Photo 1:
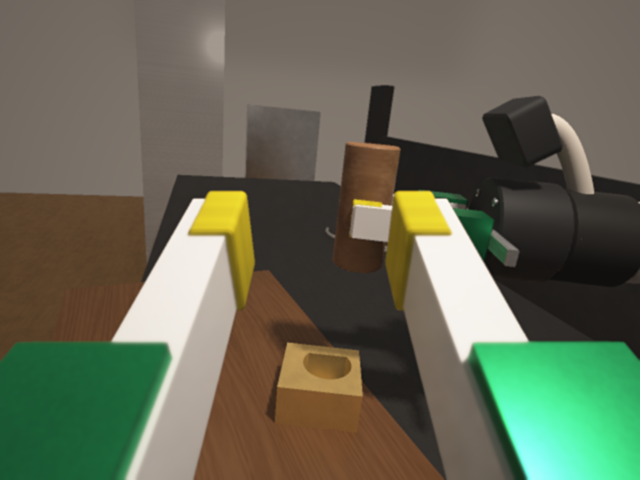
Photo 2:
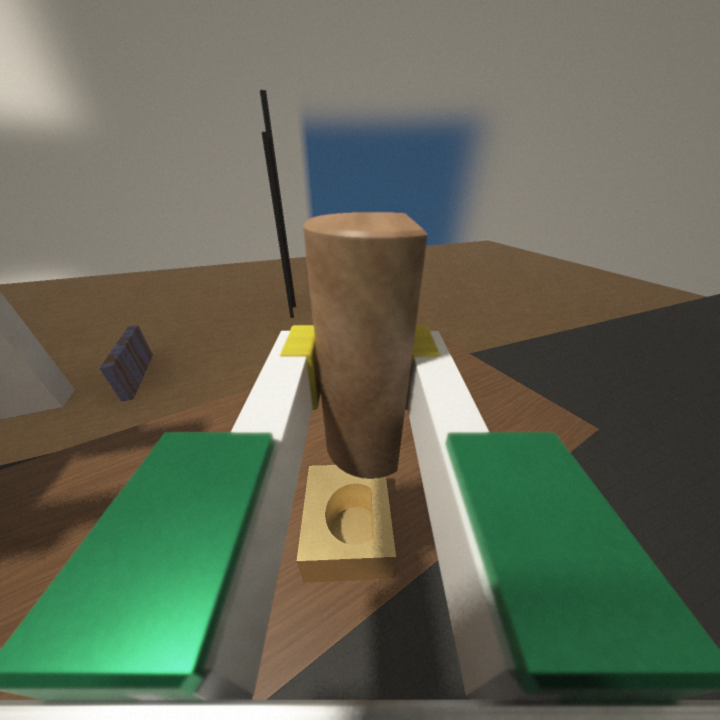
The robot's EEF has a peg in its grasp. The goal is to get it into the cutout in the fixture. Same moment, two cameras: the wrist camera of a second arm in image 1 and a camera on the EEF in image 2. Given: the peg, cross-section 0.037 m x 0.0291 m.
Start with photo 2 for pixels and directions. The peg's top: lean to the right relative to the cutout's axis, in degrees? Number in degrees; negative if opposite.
0
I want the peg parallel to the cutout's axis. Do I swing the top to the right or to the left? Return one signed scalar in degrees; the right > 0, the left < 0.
0
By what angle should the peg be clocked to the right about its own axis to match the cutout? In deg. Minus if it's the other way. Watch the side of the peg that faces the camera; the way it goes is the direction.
2
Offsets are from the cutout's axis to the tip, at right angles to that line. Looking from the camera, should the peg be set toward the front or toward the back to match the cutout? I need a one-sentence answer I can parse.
It should be set toward the back.
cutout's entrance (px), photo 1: (327, 363)
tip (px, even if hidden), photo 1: (357, 263)
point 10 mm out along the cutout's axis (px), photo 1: (328, 352)
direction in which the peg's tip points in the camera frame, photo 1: [-0.09, 0.95, 0.31]
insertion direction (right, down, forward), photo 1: [-0.09, 0.95, 0.31]
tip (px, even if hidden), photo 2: (369, 441)
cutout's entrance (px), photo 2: (355, 511)
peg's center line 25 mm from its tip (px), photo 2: (370, 398)
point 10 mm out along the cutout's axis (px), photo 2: (355, 503)
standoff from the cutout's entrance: 8.50 cm
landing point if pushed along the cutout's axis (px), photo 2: (366, 533)
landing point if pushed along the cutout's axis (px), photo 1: (344, 360)
